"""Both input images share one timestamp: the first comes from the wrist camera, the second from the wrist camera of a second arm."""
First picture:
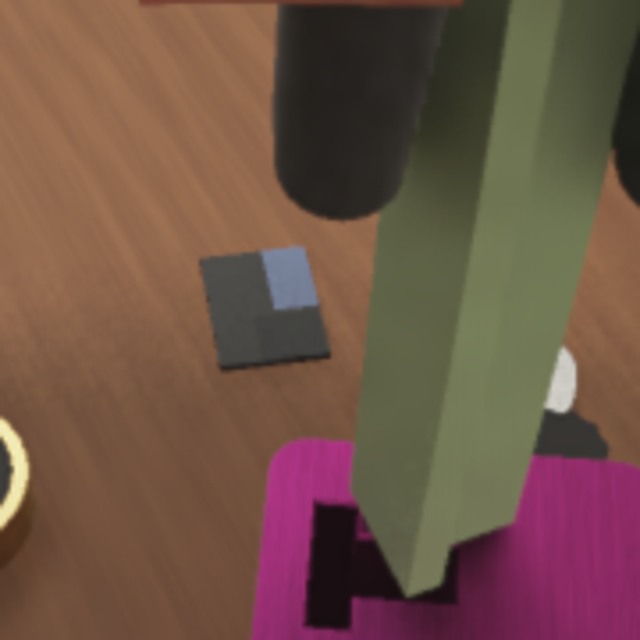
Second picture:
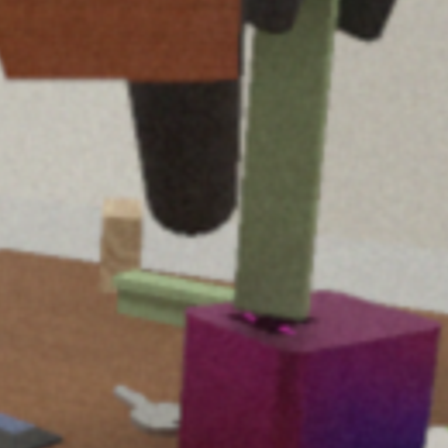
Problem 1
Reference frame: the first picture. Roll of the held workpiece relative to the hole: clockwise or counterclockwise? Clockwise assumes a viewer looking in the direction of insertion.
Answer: Counterclockwise

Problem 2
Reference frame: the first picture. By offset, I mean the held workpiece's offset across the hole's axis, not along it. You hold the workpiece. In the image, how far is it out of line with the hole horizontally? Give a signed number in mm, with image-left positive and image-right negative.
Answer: -7 mm

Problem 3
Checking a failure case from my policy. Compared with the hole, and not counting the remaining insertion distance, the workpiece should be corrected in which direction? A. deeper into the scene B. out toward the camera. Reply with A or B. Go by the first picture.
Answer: B

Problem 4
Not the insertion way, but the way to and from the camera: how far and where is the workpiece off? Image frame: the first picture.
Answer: 9 mm too far from the camera
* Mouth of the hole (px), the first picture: [383, 567]
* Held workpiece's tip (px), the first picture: [438, 522]
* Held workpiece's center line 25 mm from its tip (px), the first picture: [459, 420]
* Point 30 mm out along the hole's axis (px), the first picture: [403, 445]
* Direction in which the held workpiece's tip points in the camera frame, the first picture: [0.01, 0.63, 0.78]
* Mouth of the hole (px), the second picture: [278, 320]
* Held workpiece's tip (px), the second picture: [279, 308]
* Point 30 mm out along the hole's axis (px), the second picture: [288, 208]
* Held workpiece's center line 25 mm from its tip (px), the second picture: [287, 218]
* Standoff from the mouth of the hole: 1 mm
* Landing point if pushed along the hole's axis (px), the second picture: [279, 310]
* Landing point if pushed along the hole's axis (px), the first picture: [438, 524]
